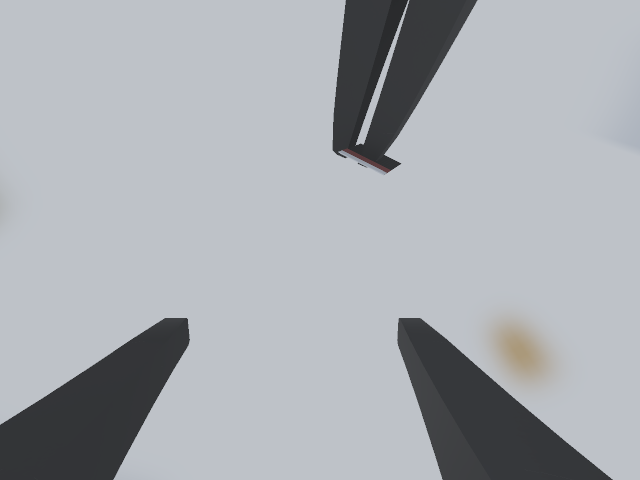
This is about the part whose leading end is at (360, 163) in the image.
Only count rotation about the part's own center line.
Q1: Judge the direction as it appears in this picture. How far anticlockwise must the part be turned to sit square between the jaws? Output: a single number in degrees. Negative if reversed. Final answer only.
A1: +2.6
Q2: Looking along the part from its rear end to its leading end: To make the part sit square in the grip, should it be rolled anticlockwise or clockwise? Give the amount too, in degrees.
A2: Clockwise, 2.6°
